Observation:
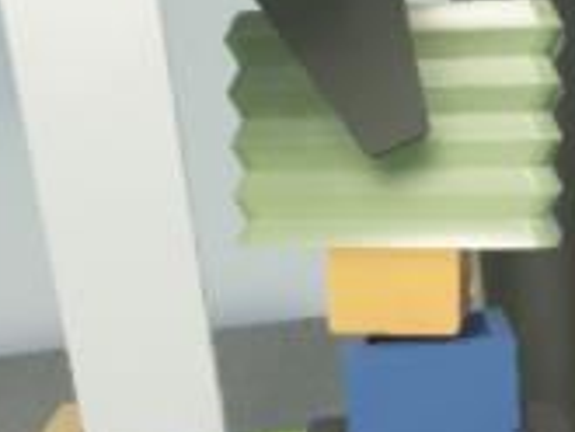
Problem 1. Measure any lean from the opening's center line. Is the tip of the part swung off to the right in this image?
No.
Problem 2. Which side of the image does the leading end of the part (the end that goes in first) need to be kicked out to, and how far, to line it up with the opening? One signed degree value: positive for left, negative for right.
-3.2°
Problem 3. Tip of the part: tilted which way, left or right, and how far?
3.2° to the left
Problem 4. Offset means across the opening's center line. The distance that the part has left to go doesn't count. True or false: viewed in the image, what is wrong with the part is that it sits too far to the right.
False
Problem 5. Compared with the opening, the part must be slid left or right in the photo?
Right
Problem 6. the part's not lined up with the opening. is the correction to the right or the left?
to the right
